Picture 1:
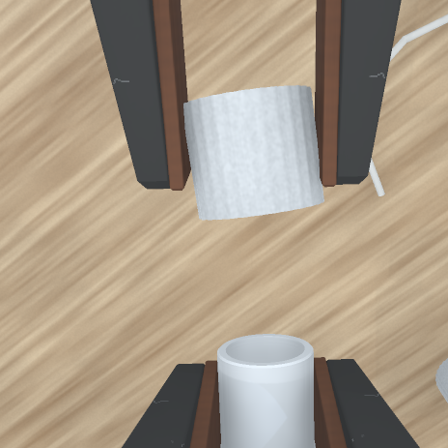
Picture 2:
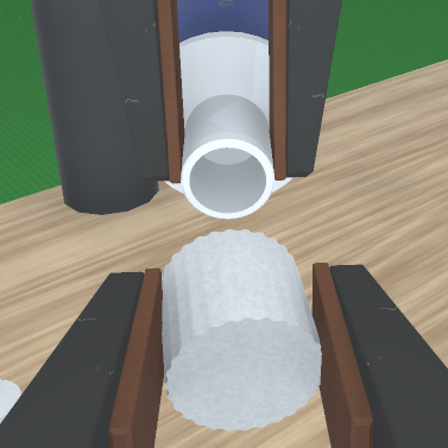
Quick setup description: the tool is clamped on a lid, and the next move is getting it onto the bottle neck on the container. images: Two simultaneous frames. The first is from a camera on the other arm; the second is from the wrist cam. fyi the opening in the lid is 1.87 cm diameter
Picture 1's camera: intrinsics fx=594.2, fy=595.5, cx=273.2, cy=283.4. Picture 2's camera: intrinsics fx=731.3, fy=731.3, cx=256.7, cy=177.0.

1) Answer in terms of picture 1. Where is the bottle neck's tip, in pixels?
[265, 348]
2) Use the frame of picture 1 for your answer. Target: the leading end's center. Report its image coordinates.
[261, 209]
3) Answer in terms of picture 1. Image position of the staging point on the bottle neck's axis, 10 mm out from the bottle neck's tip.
[263, 294]
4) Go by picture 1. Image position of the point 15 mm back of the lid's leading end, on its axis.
[249, 122]
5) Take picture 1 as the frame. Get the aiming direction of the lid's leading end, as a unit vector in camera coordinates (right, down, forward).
[0.13, 0.97, 0.20]
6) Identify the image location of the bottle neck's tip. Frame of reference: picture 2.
[227, 181]
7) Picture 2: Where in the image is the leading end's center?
[229, 285]
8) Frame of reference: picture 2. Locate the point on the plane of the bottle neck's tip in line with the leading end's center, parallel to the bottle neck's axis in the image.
[228, 201]
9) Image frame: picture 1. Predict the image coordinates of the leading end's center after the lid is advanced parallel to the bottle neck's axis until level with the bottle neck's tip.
[265, 340]
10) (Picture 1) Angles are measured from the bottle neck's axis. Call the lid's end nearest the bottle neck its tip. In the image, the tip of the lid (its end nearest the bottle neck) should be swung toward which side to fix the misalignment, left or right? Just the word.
left
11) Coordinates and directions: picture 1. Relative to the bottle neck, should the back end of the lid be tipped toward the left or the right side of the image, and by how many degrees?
Toward the right side, 6 degrees
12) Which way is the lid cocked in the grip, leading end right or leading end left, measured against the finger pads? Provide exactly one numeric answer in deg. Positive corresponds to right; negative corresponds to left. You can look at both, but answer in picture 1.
6
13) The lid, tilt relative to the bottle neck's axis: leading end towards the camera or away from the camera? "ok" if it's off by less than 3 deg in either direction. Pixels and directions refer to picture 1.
ok
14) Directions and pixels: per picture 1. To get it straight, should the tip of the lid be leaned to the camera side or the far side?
Lean it 2° to the far side.
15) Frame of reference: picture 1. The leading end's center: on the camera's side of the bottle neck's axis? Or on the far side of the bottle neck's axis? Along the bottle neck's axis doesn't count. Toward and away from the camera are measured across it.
Far side
